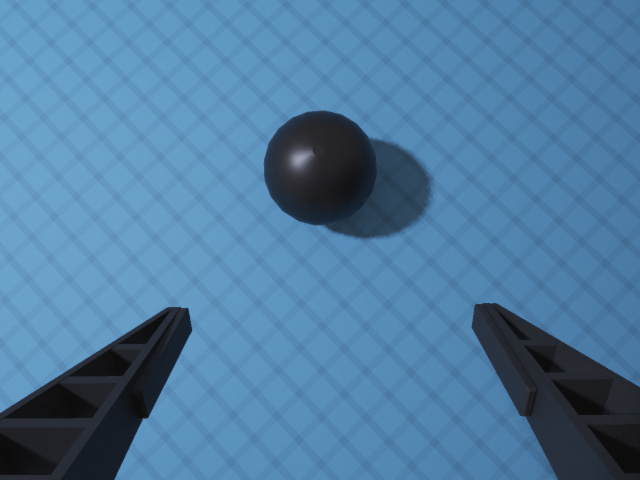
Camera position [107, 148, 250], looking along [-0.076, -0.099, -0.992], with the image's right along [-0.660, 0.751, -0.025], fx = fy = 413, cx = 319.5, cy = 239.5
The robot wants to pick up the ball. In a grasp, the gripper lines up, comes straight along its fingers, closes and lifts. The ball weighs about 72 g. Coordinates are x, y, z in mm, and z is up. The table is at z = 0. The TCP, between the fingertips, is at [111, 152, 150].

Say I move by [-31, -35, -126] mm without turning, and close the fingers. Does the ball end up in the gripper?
No.
